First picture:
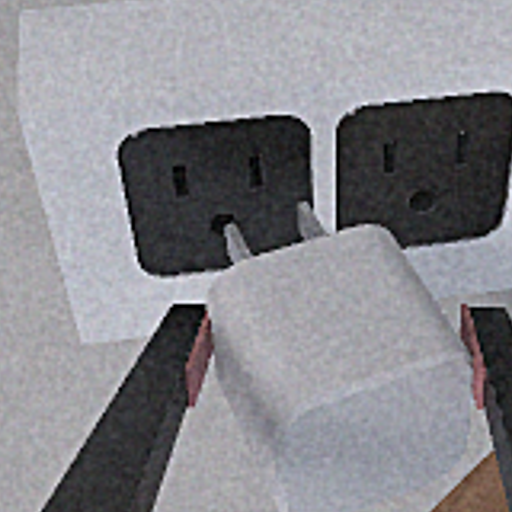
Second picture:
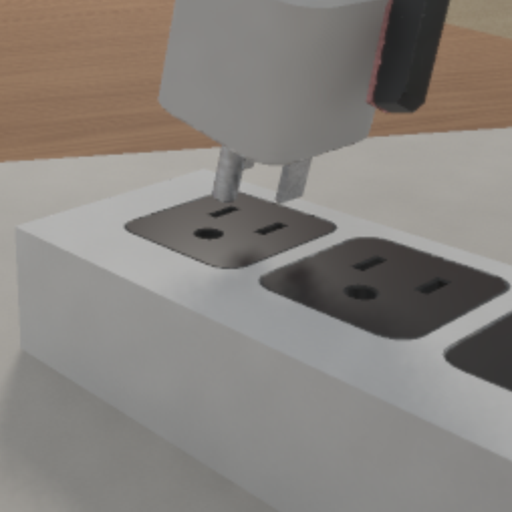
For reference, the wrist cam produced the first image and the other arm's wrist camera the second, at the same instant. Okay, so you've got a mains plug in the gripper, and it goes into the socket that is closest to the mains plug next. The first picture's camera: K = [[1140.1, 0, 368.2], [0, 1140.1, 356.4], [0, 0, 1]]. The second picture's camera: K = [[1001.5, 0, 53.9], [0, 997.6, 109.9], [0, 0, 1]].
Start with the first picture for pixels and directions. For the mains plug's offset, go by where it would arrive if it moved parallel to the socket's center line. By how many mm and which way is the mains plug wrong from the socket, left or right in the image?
6.4 mm right
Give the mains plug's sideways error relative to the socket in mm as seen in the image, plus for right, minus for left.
+6.4 mm
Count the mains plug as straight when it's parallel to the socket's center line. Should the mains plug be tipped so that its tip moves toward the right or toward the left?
Its tip should move toward the right.
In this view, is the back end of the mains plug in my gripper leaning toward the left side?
No
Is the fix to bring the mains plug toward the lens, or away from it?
Toward the lens, 3.1 mm.
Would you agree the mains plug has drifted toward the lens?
No
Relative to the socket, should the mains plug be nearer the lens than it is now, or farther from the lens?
Nearer
